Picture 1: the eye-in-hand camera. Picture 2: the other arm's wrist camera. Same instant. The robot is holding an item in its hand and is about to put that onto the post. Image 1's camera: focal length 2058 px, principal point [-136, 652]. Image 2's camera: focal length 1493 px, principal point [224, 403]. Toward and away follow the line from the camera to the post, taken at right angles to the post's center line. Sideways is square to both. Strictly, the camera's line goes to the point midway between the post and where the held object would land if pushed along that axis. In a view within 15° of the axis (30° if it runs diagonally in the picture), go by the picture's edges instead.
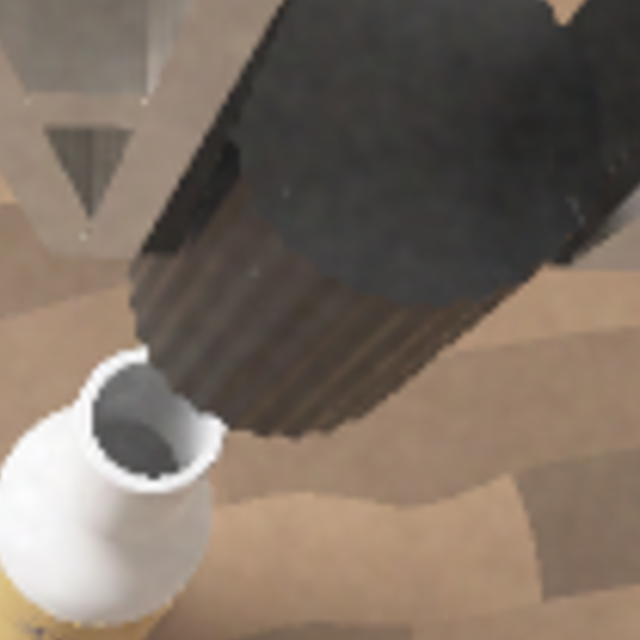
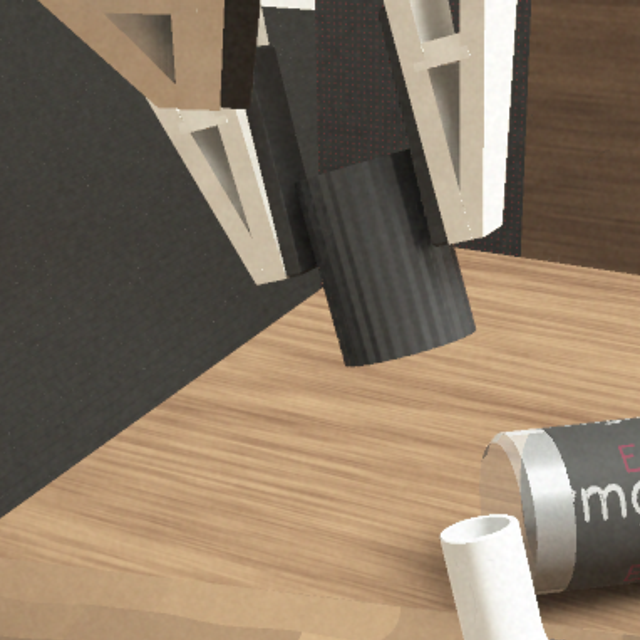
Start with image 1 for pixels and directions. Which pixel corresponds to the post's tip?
[152, 419]
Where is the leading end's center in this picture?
[278, 290]
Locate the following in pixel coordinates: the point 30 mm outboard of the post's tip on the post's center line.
[230, 271]
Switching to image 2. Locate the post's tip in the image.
[478, 527]
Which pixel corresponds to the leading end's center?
[410, 347]
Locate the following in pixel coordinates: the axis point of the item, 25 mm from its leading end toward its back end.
[362, 170]
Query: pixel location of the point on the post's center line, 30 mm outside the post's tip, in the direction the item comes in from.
[429, 319]
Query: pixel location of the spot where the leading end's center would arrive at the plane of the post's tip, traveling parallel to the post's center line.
[453, 531]
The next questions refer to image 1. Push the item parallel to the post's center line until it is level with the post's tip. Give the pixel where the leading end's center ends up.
[200, 418]
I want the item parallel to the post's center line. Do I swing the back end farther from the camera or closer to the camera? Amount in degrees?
farther, 1°
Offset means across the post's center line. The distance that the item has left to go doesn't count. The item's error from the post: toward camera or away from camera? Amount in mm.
Away from camera, 1.8 mm.
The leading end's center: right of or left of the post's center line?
right
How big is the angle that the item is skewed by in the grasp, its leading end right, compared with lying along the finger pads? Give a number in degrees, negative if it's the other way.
-3
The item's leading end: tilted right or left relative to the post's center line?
left
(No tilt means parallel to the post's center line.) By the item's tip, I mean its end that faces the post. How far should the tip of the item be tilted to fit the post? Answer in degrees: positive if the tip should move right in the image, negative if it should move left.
+3°
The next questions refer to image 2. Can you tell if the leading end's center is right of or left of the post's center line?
left
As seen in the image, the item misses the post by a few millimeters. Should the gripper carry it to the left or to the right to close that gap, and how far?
To the right, 3.4 mm
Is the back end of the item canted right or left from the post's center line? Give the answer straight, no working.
left
